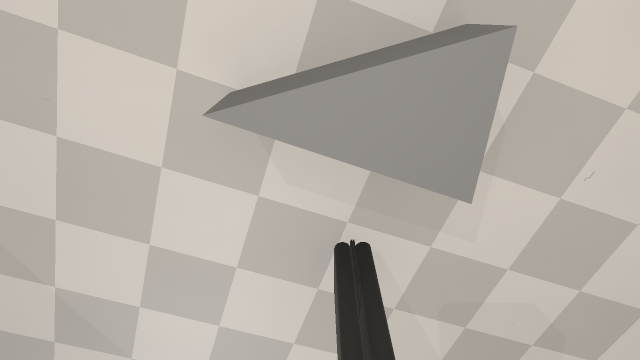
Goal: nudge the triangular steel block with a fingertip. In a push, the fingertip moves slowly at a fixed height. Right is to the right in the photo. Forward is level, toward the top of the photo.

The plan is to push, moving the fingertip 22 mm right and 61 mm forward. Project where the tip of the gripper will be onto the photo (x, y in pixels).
[437, 94]

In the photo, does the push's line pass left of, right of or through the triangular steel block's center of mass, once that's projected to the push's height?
Right of it

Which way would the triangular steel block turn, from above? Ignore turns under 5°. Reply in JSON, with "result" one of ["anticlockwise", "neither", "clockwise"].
{"result": "anticlockwise"}
